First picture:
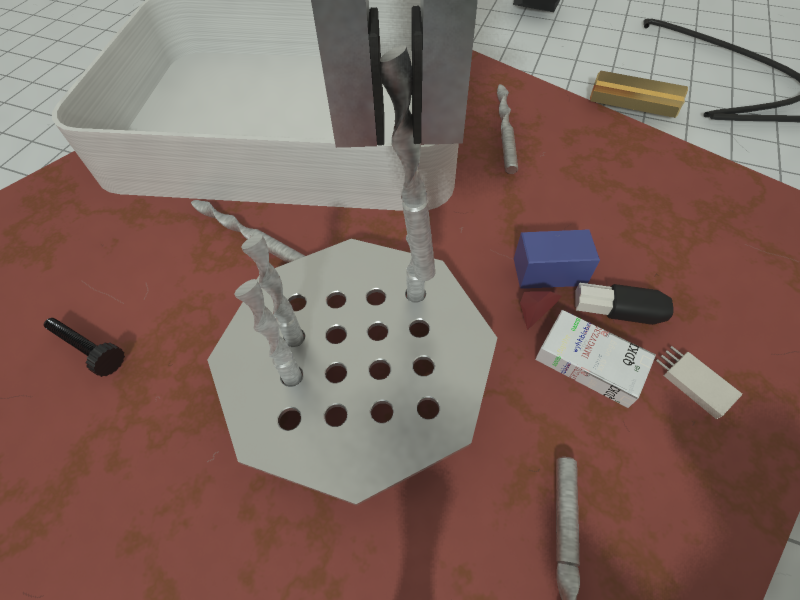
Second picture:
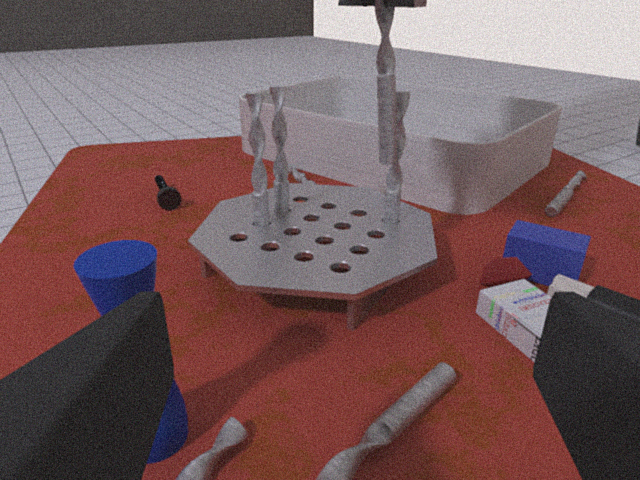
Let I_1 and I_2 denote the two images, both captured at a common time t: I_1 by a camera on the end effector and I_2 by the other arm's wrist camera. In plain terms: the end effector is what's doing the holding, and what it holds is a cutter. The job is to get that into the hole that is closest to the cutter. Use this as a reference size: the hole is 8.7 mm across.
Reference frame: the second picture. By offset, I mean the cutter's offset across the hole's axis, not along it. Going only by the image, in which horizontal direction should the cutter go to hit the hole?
Leftward
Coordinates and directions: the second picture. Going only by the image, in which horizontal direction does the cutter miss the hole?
Rightward
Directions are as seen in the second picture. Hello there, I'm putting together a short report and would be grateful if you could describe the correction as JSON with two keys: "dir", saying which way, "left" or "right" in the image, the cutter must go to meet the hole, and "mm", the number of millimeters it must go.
{"dir": "left", "mm": 3.1}
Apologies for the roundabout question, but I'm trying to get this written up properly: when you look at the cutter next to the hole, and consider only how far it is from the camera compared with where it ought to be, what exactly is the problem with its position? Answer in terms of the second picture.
It's too far from the camera
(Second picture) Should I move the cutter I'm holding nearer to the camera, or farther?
I should move it nearer.
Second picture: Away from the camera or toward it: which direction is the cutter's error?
Away from the camera.
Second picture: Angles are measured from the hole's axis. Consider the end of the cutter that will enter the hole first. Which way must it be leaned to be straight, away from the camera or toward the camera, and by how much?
Away from the camera, 3°
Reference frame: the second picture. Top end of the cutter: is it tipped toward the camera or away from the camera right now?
away
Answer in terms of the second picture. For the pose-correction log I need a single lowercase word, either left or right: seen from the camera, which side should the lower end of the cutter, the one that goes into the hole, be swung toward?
left
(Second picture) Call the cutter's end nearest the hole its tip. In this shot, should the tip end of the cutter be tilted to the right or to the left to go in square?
It should be tilted to the left.
